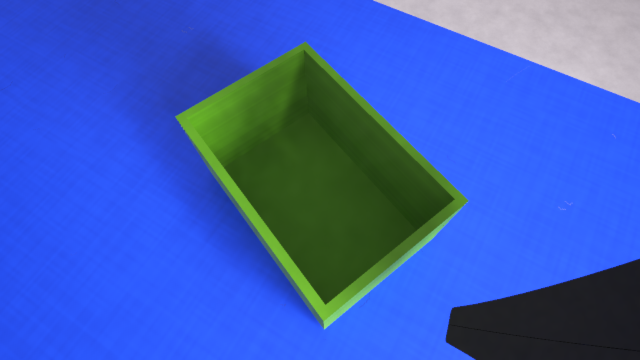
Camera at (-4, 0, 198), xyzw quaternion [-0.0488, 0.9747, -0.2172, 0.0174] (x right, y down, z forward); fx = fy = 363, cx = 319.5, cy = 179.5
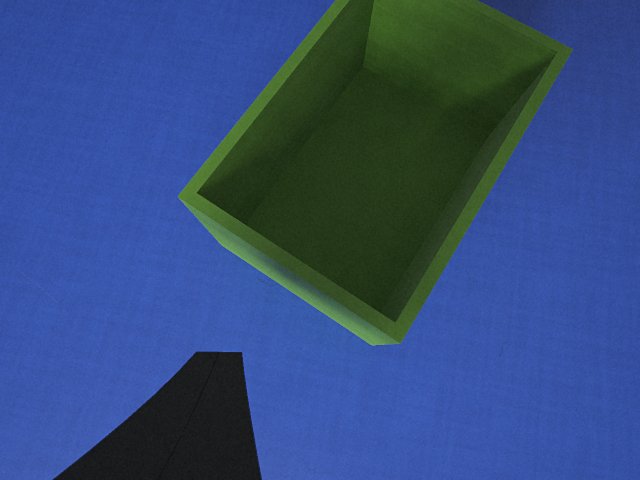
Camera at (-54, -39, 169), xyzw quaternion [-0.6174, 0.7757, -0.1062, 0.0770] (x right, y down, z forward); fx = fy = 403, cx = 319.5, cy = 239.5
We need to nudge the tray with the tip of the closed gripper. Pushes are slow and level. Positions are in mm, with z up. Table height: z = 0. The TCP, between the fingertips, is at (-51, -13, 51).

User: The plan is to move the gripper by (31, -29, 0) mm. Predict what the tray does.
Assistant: It slides along with almost no turn.
